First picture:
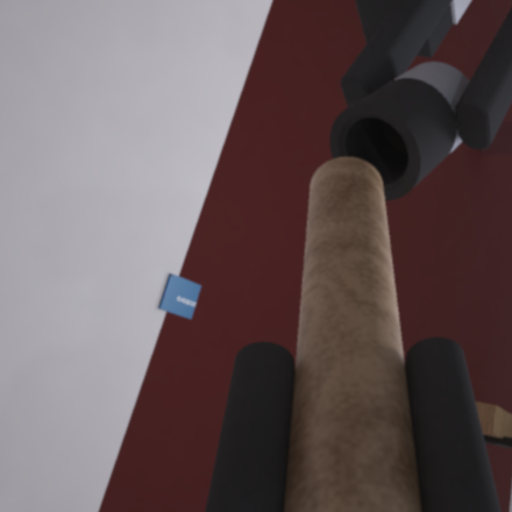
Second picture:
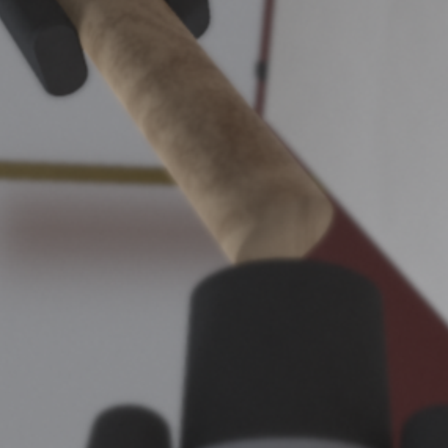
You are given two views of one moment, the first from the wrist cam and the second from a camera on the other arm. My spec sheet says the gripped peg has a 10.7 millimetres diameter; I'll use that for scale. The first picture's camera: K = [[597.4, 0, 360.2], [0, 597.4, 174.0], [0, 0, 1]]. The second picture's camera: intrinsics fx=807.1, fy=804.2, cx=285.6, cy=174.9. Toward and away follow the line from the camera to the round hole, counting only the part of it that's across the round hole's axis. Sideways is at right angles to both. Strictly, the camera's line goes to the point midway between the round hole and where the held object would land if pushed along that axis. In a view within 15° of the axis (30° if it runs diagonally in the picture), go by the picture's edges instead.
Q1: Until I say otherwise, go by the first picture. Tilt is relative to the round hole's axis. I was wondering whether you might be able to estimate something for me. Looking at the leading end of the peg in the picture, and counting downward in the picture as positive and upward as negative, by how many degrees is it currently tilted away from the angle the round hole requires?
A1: -24°
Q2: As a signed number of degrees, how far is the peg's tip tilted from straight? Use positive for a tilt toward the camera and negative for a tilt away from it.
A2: -22°
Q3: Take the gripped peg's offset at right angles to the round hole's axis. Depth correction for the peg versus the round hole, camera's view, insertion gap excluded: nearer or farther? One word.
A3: nearer
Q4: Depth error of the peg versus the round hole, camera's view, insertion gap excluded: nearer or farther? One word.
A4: farther
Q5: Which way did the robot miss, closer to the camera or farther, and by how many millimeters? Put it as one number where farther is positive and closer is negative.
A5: +2 mm
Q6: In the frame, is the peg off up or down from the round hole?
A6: down
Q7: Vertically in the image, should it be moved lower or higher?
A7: Higher
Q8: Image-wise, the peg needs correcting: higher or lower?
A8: Higher
